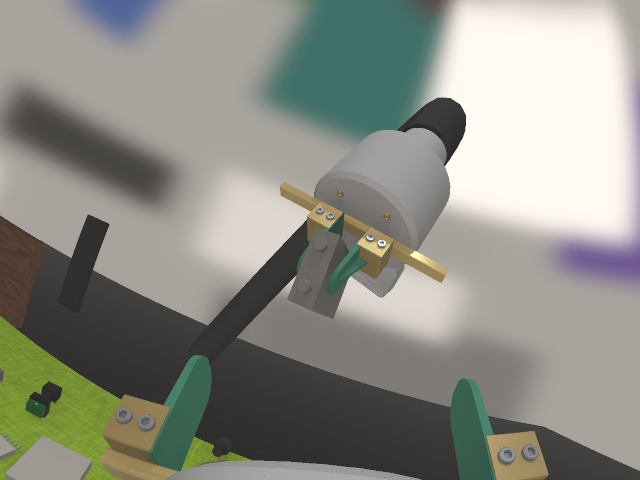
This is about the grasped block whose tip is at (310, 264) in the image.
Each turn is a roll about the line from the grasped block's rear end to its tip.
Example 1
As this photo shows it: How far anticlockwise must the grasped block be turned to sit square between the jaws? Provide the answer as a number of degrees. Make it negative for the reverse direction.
-12
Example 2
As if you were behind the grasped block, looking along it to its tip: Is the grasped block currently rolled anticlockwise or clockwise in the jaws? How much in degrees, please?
12° clockwise
